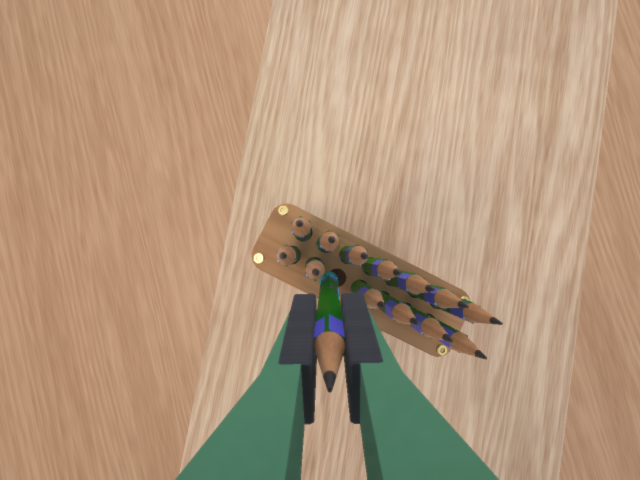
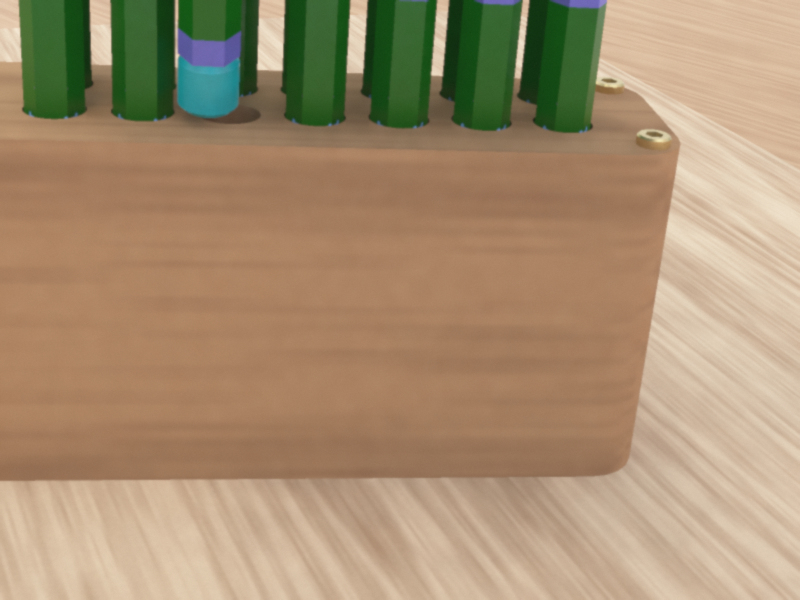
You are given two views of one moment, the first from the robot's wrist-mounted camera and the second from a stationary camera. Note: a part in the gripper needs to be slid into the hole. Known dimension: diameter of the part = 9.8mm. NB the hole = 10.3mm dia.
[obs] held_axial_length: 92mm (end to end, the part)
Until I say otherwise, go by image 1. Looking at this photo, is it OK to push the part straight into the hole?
No. Tilt the part's rear end 4 degrees to the right and 8 degrees toward the top of the picture, pivoting on its leading end. Shift the part 4.5 mm to the right and 1.1 mm toward the top of the picture. Then slide it straight in.
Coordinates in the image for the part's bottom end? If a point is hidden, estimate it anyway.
(329, 280)
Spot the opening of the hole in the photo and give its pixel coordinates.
(337, 277)
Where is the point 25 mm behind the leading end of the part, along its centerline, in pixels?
(329, 293)
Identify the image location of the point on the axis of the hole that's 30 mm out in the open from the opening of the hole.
(343, 283)
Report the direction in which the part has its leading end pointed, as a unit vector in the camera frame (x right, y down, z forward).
[0.03, -0.10, 0.99]
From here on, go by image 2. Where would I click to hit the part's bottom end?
(207, 106)
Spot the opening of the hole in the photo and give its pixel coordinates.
(229, 113)
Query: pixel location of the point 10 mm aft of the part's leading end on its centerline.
(209, 49)
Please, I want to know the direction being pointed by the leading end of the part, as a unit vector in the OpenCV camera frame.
[-0.09, 0.82, 0.57]
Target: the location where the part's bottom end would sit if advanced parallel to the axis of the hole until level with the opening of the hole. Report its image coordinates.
(207, 119)
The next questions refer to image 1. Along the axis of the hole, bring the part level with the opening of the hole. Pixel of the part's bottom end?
(328, 279)
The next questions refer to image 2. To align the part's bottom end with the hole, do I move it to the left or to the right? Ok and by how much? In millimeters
3.5 mm right
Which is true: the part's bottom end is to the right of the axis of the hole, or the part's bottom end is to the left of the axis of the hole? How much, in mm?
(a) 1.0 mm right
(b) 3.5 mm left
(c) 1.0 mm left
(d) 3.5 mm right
b
